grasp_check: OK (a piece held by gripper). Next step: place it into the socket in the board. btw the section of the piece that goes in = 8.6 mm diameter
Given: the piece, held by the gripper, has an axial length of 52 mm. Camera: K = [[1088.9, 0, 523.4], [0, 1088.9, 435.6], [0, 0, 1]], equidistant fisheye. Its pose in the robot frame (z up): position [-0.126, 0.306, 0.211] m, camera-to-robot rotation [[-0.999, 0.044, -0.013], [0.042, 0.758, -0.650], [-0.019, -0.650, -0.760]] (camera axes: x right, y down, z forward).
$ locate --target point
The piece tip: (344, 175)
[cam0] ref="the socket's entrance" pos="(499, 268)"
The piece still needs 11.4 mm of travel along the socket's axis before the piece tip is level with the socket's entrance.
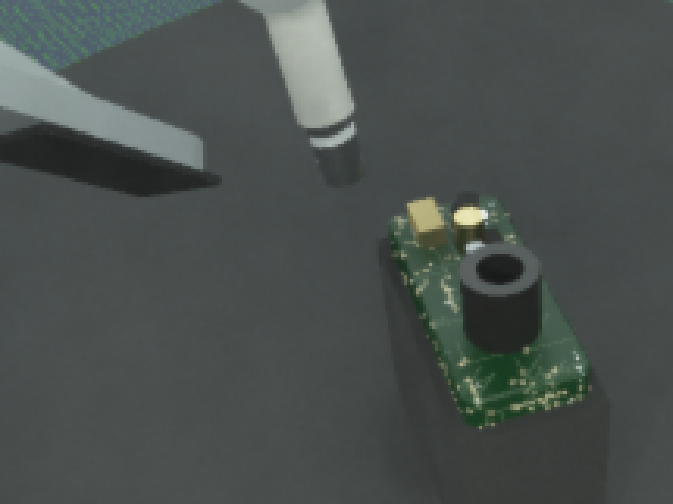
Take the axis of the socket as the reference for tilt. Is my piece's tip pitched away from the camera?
No.
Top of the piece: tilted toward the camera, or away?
Away
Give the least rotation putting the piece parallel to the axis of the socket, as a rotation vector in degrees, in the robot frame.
[-4, -8, 0]
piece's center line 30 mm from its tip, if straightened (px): (324, 38)
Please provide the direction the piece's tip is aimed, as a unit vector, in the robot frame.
[-0.14, 0.06, -0.99]
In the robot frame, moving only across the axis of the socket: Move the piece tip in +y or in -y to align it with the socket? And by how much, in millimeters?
+y, 17 mm
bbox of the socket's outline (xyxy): [475, 253, 524, 284]
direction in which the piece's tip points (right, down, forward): [0.16, 0.68, 0.71]
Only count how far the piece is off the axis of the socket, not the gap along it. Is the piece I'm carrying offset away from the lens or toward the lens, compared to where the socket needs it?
It's offset away from the lens.
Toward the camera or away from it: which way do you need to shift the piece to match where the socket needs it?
Toward
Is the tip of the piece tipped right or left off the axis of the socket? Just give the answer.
right
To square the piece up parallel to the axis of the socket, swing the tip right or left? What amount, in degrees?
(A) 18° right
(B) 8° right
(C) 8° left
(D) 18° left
C
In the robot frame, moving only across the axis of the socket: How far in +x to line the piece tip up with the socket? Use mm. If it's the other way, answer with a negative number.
-29
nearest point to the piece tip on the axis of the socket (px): (497, 220)
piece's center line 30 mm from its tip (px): (302, 37)
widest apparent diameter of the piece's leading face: 43 px
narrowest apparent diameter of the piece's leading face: 21 px
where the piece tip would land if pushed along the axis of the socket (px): (352, 221)
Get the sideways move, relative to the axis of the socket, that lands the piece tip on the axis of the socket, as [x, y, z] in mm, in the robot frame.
[-28.9, 16.7, 0.0]
